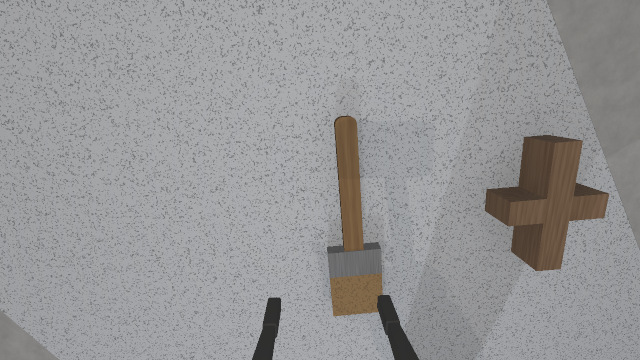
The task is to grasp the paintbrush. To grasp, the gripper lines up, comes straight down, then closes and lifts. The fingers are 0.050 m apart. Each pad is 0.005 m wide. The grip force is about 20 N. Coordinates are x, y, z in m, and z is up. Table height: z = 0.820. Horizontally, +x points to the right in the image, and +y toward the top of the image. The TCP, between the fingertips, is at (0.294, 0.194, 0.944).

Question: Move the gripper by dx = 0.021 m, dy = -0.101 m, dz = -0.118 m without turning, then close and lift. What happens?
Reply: A finger hits the paintbrush on the way in.

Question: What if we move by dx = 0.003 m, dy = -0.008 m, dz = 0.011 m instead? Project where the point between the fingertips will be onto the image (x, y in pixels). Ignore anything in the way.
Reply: (336, 331)
